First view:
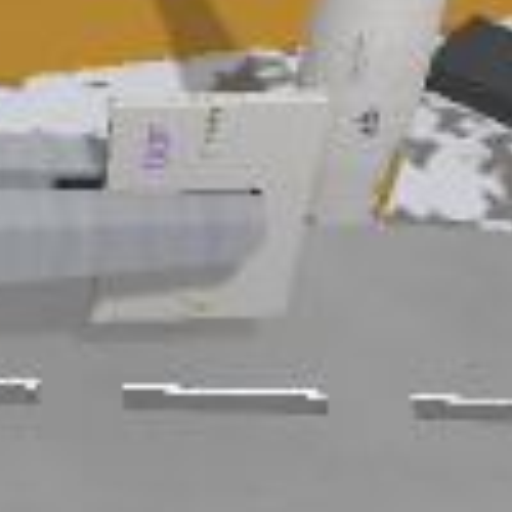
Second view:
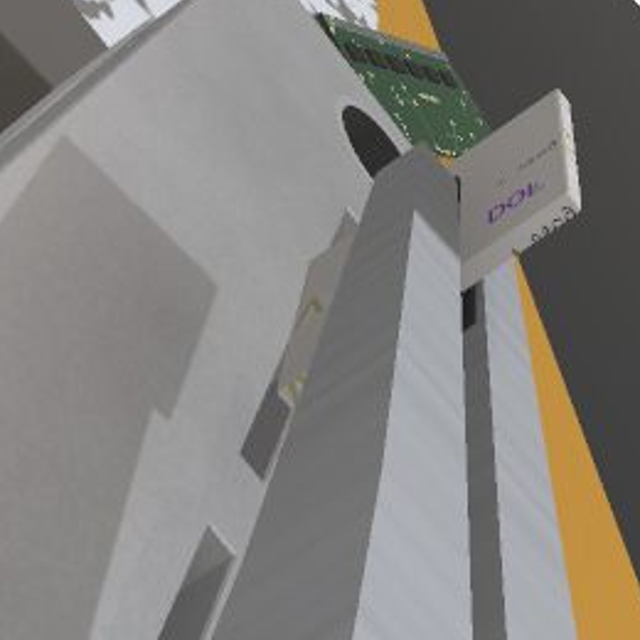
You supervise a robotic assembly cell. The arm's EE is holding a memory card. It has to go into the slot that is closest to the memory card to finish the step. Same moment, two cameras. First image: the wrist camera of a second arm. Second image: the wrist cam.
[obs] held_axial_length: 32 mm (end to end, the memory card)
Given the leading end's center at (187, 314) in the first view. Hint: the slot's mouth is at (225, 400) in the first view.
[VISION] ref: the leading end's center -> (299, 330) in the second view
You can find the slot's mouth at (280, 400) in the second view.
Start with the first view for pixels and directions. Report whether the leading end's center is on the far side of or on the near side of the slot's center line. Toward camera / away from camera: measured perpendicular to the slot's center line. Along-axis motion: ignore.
Far side
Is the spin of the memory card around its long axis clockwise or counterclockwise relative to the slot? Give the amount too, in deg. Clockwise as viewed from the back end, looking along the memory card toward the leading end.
6° counterclockwise
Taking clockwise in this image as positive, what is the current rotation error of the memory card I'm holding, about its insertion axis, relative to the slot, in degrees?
-6°
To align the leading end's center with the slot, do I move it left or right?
Right
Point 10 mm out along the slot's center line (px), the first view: (236, 342)
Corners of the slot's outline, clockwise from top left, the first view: (124, 387), (324, 394), (327, 414), (125, 406)
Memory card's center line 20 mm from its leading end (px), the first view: (207, 184)
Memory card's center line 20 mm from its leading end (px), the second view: (466, 215)
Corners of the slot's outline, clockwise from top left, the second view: (294, 330), (313, 355), (263, 481), (240, 453)
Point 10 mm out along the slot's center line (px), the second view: (358, 346)
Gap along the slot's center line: 8.7 mm
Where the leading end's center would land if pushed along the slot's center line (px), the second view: (229, 379)
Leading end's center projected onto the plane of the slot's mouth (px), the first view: (179, 364)
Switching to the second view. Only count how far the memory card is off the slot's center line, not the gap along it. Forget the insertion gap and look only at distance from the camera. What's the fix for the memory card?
Move it away from the camera.
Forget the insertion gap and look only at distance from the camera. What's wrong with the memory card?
Too close to the camera.
